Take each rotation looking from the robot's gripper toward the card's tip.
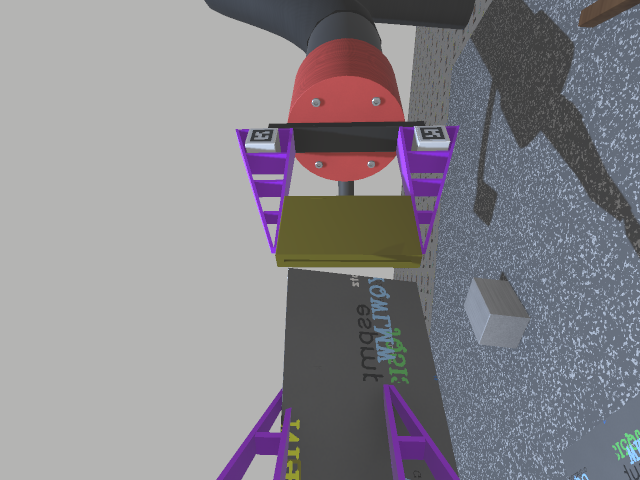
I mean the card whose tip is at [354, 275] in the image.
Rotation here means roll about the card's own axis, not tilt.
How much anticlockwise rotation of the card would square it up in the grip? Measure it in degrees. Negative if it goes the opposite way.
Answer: 15

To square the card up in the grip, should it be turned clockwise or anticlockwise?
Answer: Anticlockwise
